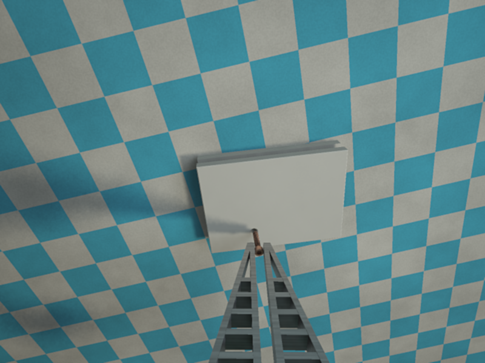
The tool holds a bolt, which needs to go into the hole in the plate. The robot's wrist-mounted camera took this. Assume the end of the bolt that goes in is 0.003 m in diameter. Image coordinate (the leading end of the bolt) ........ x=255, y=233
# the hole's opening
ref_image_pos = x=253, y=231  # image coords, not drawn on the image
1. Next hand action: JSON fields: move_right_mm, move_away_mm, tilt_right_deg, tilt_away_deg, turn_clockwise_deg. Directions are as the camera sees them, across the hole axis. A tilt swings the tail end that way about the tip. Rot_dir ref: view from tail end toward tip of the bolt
{"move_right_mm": -0.6, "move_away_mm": 0.4, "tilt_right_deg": 0, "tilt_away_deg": 3, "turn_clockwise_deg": 0}
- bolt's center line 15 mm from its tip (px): x=258, y=250
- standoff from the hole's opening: 2 mm
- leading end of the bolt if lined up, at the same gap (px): x=254, y=234
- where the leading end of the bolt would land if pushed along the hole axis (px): x=254, y=230
